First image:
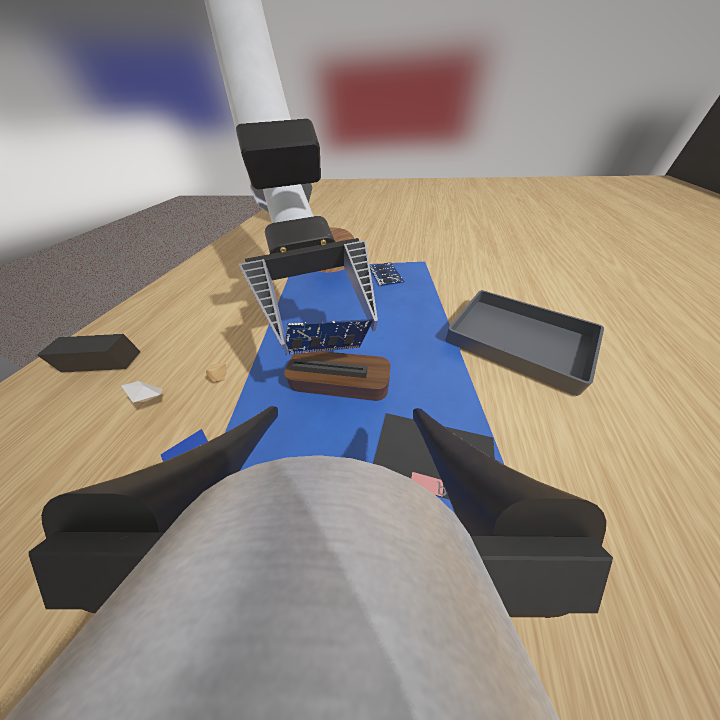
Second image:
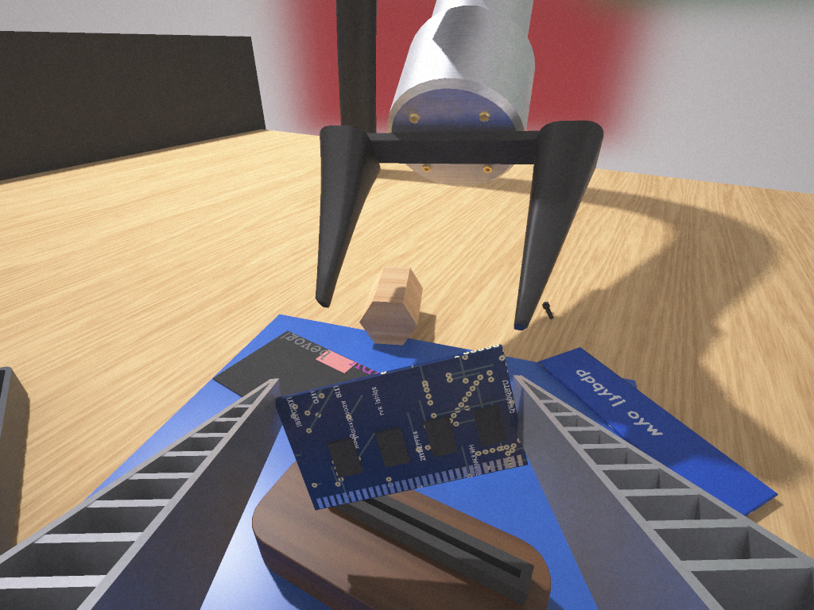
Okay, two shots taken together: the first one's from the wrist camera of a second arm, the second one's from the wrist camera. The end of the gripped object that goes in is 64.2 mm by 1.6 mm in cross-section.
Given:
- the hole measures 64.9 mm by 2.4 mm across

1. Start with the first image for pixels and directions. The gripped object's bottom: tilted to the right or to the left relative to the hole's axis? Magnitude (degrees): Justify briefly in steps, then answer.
Bottom at (324, 350)
30 mm back along its center line: (331, 328)
If it were straight, that would be at (318, 321)
The difference has a component of 10.9 px to the right
At about 1.34 px/mm, that's 10.9 / 1.34 = 8.1 mm
Its top leans asin(8.1 / 30) = 16° that way, so its bottom points to the left
So: left, 16 deg
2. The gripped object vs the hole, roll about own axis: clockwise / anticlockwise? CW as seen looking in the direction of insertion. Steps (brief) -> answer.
Across its bottom, its midline runs from (286, 353) to (358, 347)
Matched to the hole, that would run from (288, 338) to (359, 361)
So it's rolled about 29° anticlockwise
So: anticlockwise
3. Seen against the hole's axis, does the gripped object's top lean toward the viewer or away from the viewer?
toward
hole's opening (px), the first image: (327, 365)
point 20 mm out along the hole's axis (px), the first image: (324, 349)
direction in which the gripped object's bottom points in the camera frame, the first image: [-0.28, 0.51, 0.81]
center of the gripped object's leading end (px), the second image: (419, 486)
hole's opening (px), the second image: (419, 524)
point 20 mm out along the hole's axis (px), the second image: (420, 485)
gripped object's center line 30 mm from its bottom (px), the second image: (392, 397)
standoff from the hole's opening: 19.3 mm
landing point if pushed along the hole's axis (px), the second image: (418, 524)
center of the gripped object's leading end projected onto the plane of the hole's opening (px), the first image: (327, 365)
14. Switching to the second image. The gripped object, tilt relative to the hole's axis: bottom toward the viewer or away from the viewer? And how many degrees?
toward, 16 deg
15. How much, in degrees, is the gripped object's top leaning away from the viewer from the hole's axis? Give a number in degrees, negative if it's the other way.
16
